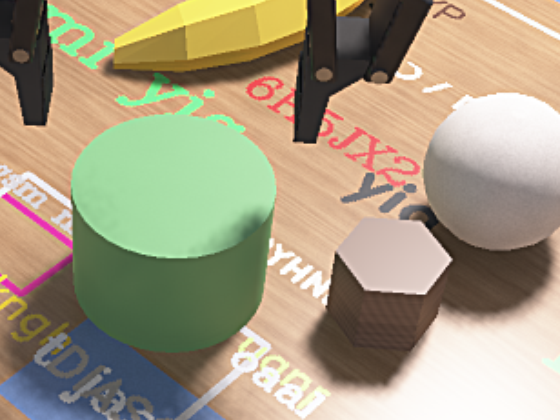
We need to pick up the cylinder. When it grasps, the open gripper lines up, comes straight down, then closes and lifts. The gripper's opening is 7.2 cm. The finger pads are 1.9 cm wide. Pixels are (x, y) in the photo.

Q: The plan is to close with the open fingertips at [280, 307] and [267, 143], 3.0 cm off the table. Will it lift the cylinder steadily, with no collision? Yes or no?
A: No
